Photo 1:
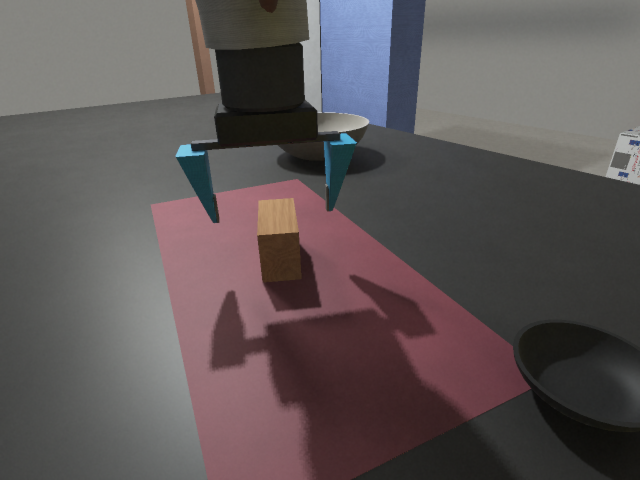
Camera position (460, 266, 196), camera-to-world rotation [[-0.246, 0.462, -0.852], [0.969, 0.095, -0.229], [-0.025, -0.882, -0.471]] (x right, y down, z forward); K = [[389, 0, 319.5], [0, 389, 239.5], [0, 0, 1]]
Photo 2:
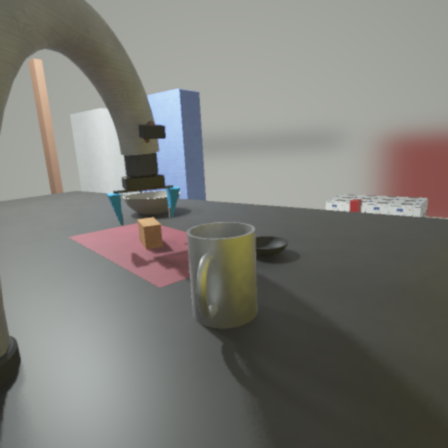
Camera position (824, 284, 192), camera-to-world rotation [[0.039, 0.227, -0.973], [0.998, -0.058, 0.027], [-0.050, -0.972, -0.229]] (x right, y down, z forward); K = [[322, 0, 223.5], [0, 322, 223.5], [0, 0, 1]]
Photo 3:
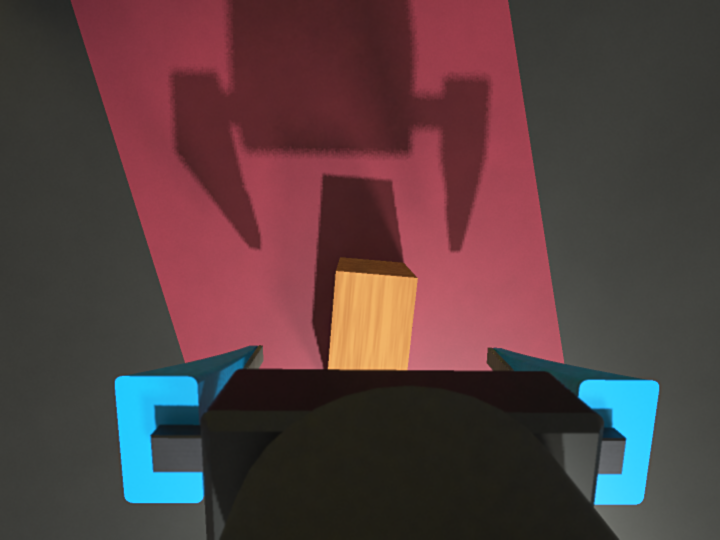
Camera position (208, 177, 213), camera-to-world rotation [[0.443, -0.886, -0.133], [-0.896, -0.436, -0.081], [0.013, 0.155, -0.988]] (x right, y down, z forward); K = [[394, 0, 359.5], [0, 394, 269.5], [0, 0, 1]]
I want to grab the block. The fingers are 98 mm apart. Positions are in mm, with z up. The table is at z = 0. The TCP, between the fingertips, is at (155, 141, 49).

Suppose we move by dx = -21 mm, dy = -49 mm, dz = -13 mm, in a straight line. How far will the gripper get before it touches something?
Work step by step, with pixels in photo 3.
Path of the gripper's tip: (375, 354) to (444, 423)
Height above the table: 49 mm to 36 mm
After 41 mm, a finger hits the block at (323, 423).
Answer: About 41 mm
